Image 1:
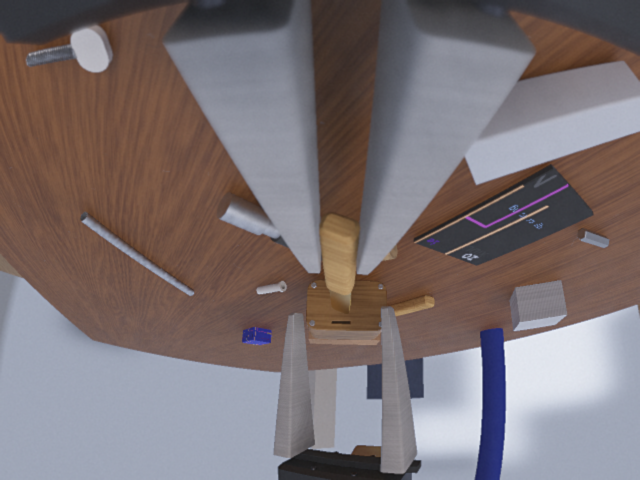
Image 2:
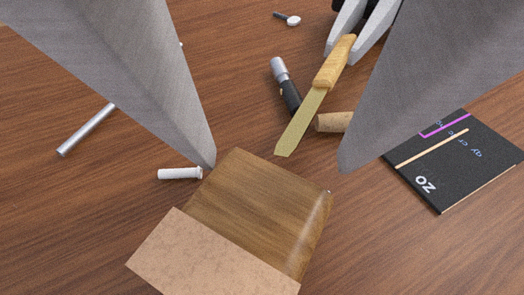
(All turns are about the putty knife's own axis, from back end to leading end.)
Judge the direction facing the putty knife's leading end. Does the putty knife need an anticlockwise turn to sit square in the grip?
No
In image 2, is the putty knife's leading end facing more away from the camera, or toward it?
Toward
